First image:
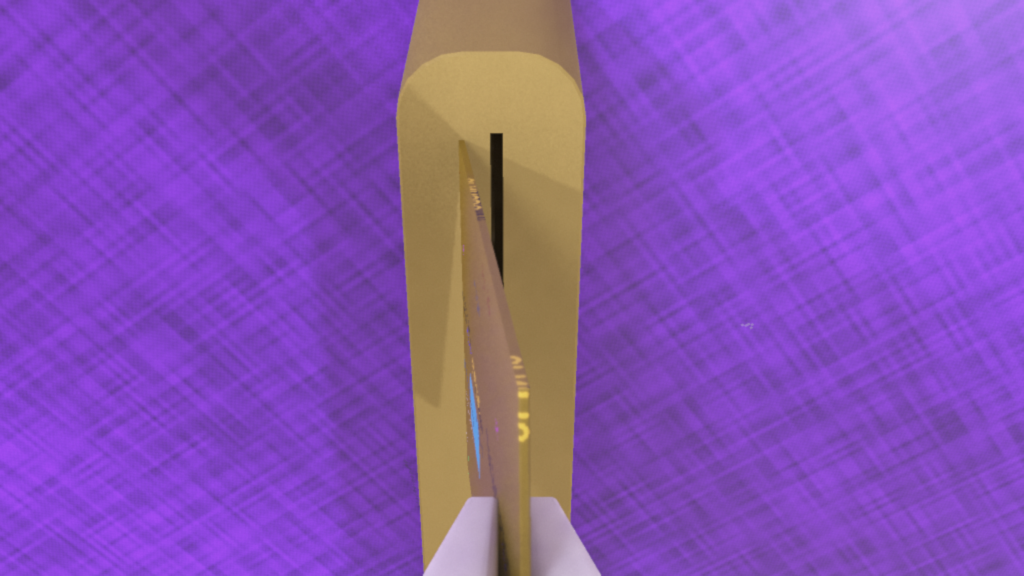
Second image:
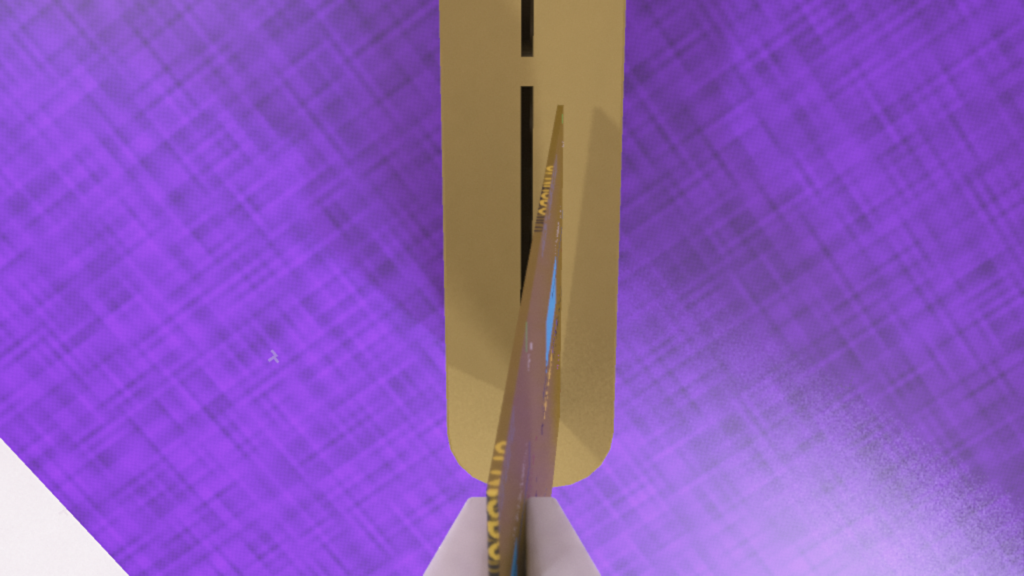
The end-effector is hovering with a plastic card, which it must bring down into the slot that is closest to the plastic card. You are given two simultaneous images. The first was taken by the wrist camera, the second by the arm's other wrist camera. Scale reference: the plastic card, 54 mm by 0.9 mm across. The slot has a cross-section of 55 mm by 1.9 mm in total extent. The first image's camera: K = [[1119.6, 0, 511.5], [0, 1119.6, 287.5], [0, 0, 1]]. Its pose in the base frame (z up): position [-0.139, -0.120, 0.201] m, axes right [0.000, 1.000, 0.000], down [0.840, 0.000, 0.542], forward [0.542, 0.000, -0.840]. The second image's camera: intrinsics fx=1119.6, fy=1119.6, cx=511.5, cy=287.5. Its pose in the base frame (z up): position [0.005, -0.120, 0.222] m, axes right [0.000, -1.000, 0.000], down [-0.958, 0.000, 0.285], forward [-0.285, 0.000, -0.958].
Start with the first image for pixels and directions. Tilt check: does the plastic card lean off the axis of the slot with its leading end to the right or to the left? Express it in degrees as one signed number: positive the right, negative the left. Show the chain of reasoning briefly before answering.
Leading end at (465,309)
50 mm back along its center line: (491,467)
If it were straight, that would be at (451,544)
The difference has a component of 37.6 px to the right
At about 8.56 px/mm, that's 37.6 / 8.56 = 4.4 mm
Its rear end leans asin(4.4 / 50) = 5° that way, so its leading end points to the left
So: -5
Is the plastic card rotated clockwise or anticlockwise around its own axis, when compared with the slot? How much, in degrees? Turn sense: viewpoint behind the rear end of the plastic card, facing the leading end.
0°
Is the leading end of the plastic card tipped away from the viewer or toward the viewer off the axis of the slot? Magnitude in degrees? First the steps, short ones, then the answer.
If it were straight, the plastic card would be seen about 34° from end-on
It's seen about 22° from end-on
Its rear end leans 34 - 22 = 12° toward the viewer, so its leading end points away from the viewer
So: 12° away
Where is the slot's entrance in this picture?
(497,289)
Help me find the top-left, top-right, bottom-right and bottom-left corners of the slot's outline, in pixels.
(489,135), (503,135), (504,420), (493,420)
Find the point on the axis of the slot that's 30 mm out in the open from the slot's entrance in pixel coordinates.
(495,407)
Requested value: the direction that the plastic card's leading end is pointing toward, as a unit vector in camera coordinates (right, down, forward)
[-0.10, -0.35, 0.93]
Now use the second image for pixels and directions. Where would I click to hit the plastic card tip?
(558,271)
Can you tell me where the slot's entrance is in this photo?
(526,260)
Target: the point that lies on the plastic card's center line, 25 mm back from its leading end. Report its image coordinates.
(547,358)
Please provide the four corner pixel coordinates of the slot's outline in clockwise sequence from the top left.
(520,88), (533,88), (531,417), (519,417)
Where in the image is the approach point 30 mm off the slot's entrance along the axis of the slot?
(529,319)
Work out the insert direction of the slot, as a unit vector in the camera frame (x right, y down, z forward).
[0.00, -0.29, 0.96]
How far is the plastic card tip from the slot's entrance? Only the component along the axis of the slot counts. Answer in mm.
6.0 mm
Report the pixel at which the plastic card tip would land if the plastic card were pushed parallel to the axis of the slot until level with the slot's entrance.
(557,261)
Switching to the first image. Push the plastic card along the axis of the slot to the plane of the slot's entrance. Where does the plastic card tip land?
(467,288)
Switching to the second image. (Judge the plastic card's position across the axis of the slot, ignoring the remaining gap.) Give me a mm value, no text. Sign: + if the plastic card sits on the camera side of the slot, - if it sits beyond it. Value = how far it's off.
-0.6
